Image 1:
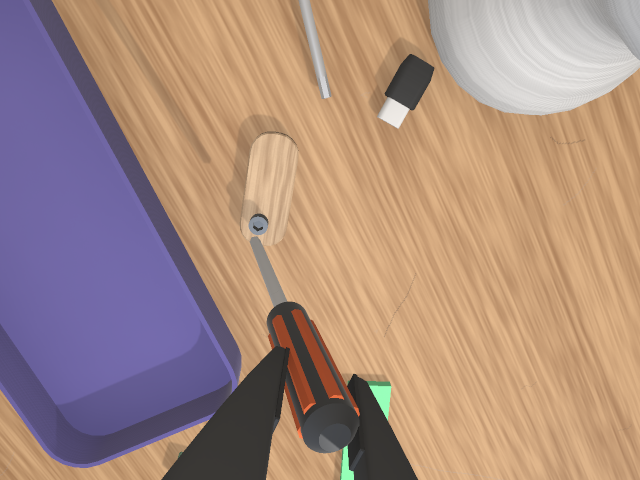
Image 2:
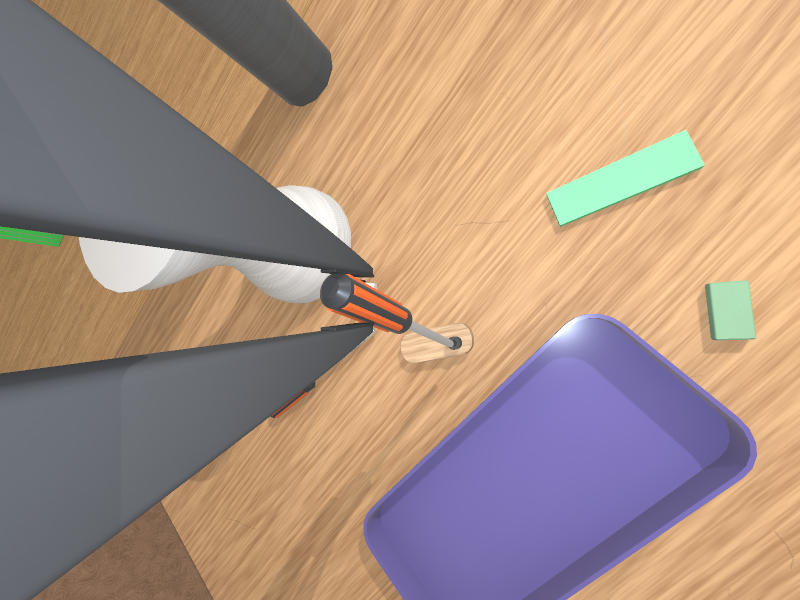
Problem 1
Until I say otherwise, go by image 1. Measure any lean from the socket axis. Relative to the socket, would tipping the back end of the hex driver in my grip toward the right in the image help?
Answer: No

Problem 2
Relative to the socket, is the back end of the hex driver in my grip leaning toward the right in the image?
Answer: Yes

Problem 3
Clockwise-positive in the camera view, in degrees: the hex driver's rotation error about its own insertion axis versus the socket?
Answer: 14°

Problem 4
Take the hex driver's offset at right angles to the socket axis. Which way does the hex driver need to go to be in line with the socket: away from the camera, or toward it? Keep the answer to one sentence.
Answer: It needs to go toward the camera.
